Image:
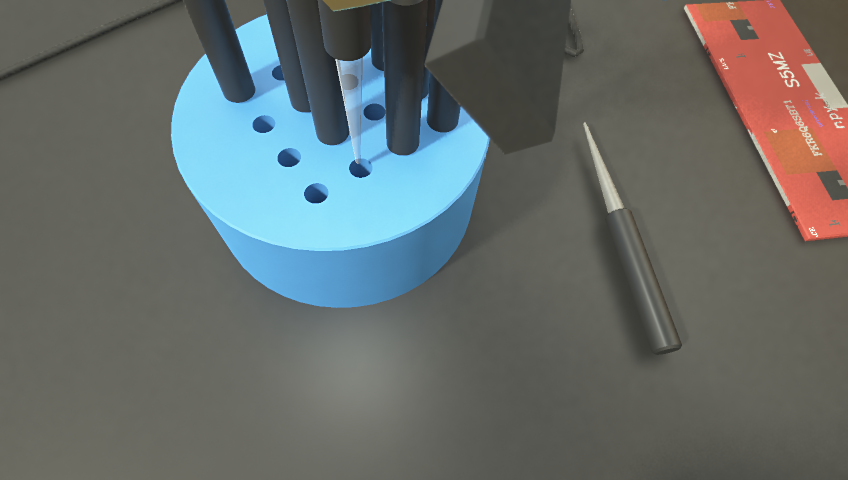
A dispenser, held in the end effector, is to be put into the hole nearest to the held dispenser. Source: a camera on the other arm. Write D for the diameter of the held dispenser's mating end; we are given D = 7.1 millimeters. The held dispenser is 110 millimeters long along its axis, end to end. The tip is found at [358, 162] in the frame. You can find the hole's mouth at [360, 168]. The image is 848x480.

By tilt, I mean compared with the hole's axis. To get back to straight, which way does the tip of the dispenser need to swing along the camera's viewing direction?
Toward the camera

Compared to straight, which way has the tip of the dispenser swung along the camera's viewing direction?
Away from the camera

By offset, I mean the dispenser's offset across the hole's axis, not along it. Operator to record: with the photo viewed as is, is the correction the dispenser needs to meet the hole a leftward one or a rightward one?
Rightward

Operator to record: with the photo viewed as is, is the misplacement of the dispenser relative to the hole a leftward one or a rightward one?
Leftward

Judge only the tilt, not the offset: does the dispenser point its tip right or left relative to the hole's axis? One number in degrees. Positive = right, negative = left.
-1.0

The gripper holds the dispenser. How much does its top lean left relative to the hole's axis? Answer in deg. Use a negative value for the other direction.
-1.0

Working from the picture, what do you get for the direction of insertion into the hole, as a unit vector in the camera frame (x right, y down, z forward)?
[-0.05, 0.45, 0.89]

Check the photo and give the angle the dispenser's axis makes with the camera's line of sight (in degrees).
33.5°

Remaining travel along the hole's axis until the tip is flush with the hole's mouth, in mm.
2.9 mm

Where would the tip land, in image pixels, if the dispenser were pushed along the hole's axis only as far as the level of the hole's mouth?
[358, 167]
